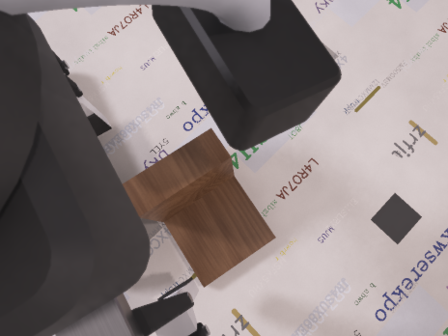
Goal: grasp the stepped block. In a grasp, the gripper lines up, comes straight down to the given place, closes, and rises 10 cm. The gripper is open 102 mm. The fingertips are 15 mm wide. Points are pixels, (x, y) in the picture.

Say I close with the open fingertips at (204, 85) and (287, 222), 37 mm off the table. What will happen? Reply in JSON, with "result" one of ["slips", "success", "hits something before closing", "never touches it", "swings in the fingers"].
{"result": "never touches it"}
